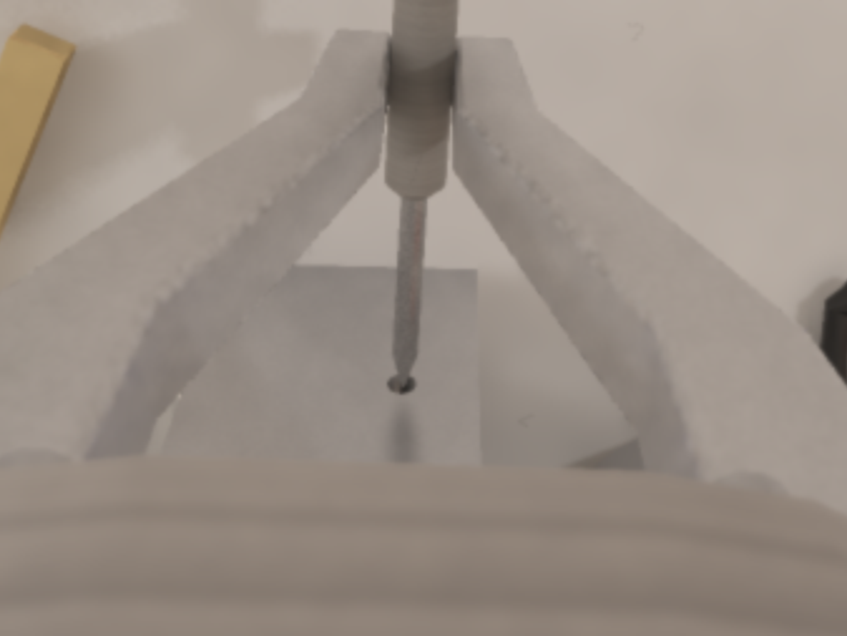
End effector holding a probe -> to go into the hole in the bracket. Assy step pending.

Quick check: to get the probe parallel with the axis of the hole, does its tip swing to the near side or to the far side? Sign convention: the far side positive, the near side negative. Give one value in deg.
1

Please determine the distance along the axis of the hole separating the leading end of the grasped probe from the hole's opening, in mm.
1.7 mm

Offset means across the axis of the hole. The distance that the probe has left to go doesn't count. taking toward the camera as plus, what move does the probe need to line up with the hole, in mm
-2.3 mm

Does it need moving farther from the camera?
Yes.

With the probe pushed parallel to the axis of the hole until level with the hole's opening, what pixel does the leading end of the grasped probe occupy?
[402, 394]

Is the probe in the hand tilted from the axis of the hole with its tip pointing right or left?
left

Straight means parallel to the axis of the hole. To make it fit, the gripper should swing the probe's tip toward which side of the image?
Right

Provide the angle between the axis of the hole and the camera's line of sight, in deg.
50°

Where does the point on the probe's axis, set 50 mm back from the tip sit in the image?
[420, 90]

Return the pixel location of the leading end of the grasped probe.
[403, 385]

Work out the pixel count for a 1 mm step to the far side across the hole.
4.4

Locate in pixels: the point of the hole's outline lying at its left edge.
[387, 384]
